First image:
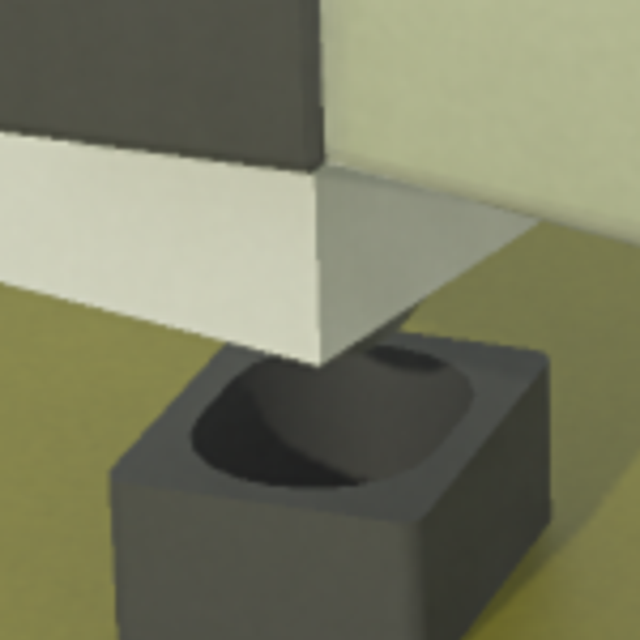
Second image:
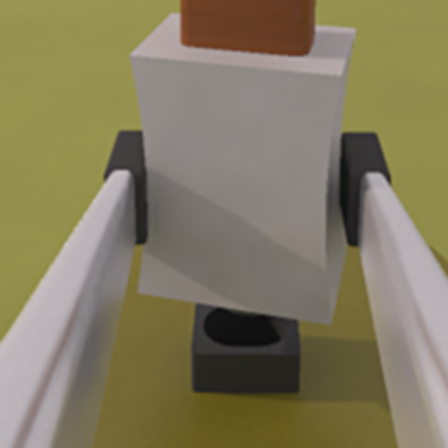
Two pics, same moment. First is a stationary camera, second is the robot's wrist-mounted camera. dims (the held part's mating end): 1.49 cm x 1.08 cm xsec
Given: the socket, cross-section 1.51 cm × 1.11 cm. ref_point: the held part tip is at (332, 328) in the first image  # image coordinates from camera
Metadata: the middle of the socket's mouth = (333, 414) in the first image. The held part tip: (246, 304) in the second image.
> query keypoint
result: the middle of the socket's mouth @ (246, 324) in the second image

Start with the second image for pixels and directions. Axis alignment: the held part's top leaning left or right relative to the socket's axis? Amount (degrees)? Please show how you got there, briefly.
Tip at (246, 304)
50 mm back along its center line: (248, 34)
If it were straight, that would be at (248, 34)
The difference has a component of 0.0 px right
At about 6.33 px/mm, that's 0.0 / 6.33 = 0.0 mm
Its top leans asin(0.0 / 50) = 0° that way
Final answer: 0°

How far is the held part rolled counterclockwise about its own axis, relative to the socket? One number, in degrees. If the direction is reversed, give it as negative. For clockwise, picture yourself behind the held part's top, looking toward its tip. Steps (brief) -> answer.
Across its tip, its midline runs from (226, 301) to (266, 308)
Matched to the socket, that would run from (225, 304) to (266, 305)
So it's rolled about 13° clockwise
Final answer: -13

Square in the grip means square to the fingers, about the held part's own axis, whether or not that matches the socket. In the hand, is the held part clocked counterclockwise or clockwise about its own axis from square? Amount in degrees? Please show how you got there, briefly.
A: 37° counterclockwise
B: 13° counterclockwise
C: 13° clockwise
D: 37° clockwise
Across its tip, its midline runs from (226, 301) to (266, 308)
Square in the fingers, that would run from (225, 304) to (266, 305)
So it's rolled about 13° clockwise
Final answer: C

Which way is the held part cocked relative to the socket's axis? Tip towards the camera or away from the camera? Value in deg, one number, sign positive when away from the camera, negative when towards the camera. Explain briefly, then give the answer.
If it were straight, the held part would be seen about 52° from end-on
It's seen about 52° from end-on
Its top leans 52 - 52 = 0°
Final answer: 0

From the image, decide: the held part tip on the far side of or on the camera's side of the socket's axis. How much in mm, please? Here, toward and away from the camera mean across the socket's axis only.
Camera's side, 0.1 mm
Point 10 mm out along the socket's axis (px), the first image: (325, 203)
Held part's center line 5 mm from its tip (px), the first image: (328, 222)
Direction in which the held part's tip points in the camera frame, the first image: [-0.03, 0.85, 0.52]
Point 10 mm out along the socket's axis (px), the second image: (246, 275)
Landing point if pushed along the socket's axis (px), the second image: (246, 325)
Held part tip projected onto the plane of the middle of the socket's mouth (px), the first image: (335, 414)

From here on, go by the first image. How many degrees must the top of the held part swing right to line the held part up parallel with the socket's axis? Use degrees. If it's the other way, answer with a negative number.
0
